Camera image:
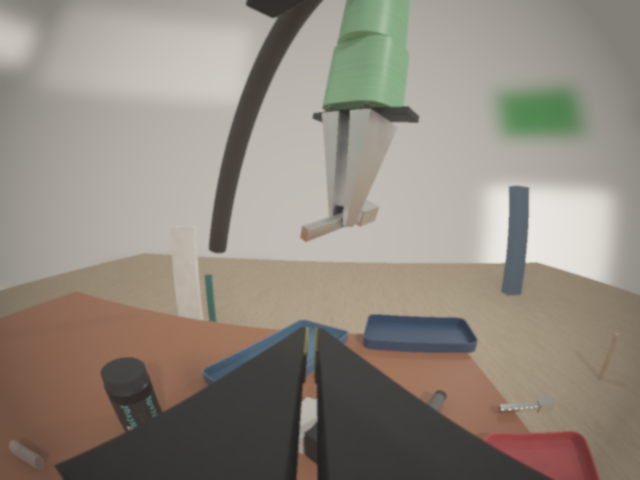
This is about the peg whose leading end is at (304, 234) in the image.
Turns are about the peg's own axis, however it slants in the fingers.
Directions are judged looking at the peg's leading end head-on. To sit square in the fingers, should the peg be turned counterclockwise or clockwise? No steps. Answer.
Counterclockwise
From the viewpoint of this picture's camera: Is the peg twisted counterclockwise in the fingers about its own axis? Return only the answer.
No
